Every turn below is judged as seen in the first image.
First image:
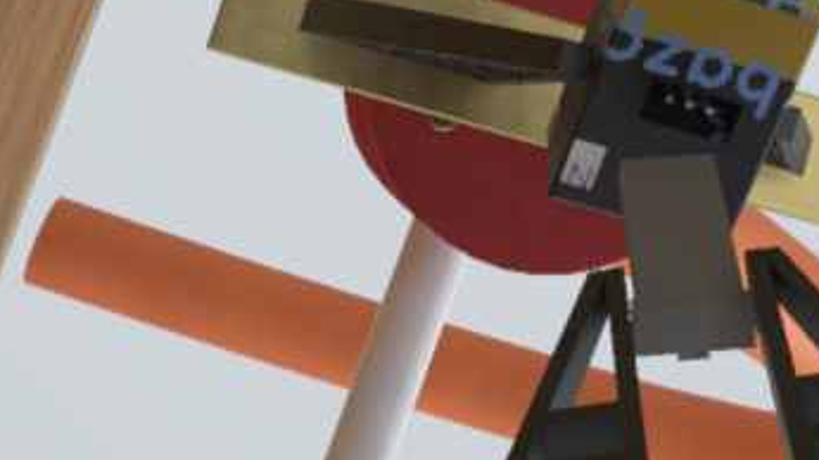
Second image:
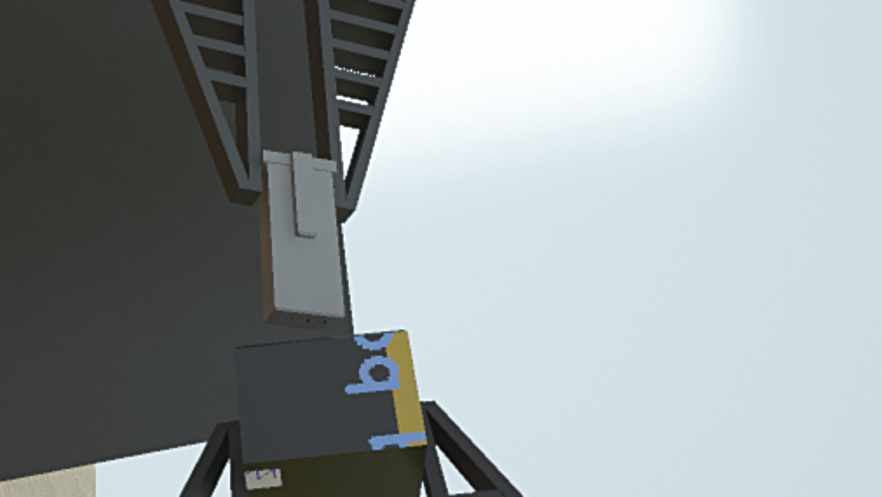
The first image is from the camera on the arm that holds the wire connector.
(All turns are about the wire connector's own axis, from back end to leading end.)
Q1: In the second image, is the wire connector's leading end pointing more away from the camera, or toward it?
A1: Toward
